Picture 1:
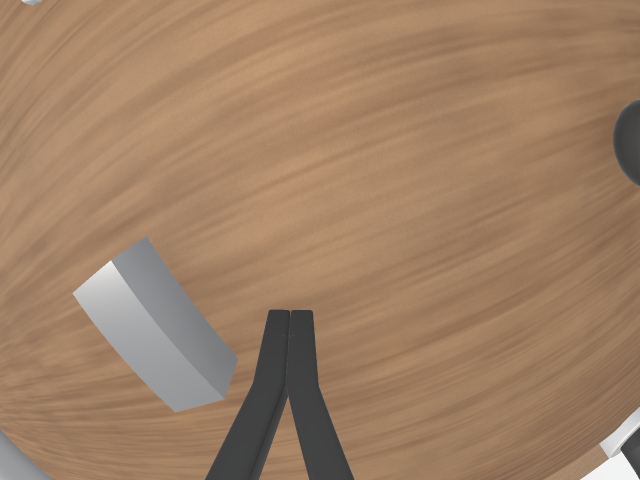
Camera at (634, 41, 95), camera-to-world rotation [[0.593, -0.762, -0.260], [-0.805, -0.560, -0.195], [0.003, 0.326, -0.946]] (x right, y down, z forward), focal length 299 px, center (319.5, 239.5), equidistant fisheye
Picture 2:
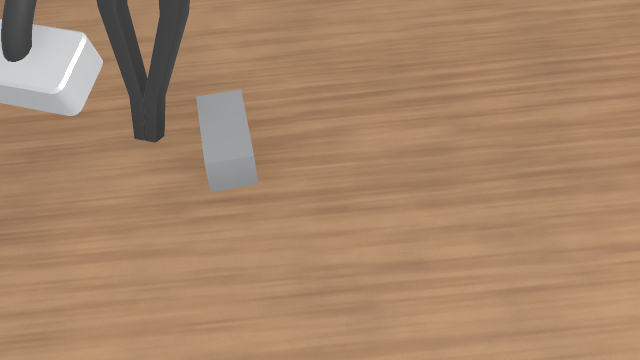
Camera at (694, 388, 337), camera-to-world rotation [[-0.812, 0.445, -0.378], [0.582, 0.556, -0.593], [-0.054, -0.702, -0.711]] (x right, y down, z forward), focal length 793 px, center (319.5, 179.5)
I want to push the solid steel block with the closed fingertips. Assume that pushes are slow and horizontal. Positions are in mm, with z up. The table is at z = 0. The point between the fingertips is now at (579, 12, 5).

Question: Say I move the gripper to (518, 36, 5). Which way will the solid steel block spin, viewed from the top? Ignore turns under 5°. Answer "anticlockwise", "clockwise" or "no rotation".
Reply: clockwise

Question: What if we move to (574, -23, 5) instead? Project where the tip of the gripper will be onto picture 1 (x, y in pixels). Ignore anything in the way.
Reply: (356, 370)

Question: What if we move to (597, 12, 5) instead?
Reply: (320, 286)

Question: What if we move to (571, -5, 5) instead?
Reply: (316, 356)

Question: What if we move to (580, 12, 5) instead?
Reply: (293, 318)
